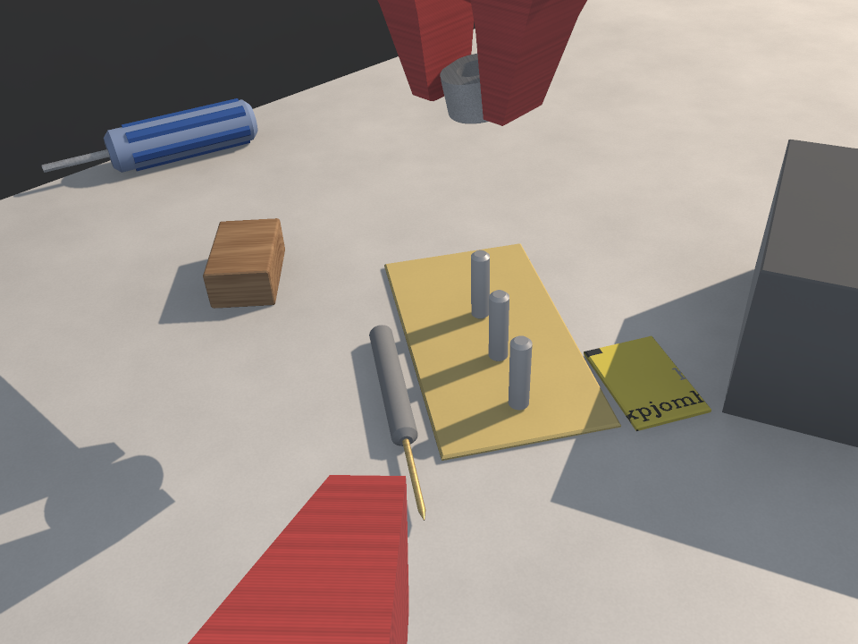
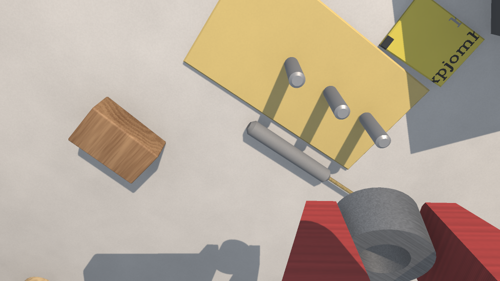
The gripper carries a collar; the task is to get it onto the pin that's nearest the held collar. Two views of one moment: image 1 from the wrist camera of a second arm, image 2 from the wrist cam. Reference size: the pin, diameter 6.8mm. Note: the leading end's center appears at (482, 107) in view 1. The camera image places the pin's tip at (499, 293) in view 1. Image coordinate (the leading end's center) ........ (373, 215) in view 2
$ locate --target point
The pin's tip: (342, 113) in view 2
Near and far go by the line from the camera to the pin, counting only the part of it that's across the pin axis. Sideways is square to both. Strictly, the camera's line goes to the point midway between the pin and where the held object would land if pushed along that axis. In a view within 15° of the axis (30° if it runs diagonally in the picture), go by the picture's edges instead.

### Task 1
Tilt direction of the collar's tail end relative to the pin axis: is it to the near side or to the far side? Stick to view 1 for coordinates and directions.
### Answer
near side
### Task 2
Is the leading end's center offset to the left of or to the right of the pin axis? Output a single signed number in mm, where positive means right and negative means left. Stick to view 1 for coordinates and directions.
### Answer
-5.7
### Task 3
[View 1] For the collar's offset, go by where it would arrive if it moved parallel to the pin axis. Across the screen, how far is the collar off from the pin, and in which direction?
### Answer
5.7 mm to the left
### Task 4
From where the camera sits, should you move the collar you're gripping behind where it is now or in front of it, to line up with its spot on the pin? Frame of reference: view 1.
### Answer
In front
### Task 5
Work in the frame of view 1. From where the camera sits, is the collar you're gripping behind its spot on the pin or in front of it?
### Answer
Behind
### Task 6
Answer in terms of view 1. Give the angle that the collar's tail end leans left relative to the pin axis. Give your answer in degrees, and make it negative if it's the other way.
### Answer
10
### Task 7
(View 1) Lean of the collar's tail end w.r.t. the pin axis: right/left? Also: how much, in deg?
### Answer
10° left
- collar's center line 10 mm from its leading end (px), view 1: (476, 74)
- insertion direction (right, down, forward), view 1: [0.04, 0.78, 0.63]
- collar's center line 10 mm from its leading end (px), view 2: (382, 252)
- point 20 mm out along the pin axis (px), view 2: (355, 135)
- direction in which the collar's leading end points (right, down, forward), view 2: [0.14, -0.59, 0.80]
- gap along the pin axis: 62.7 mm
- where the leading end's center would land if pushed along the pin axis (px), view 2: (325, 113)
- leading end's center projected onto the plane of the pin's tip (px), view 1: (482, 285)
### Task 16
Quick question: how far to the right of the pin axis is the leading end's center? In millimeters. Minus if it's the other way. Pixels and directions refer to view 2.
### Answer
-6.3
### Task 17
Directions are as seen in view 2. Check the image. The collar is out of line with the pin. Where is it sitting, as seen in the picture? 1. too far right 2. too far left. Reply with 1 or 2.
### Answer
2
